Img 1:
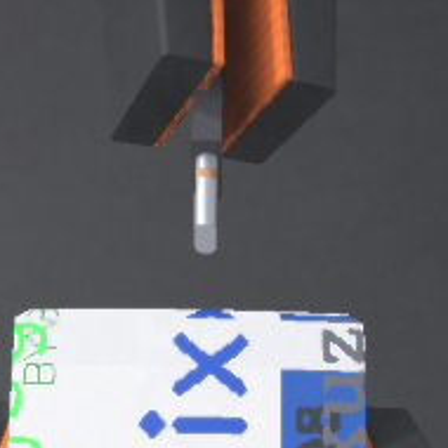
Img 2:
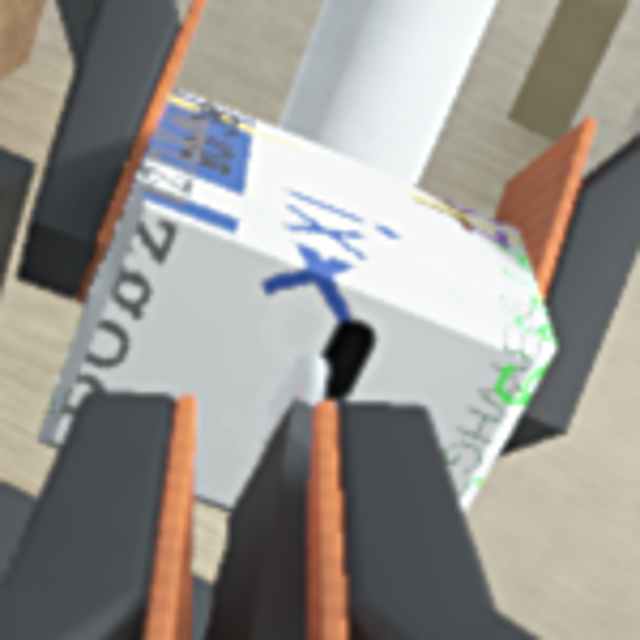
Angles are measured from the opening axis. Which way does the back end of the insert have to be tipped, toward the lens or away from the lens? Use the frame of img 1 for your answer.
Toward the lens
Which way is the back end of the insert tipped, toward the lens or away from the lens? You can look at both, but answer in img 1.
Away from the lens
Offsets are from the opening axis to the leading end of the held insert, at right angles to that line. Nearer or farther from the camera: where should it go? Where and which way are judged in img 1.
farther
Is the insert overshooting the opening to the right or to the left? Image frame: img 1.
right
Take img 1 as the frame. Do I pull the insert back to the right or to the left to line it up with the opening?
left
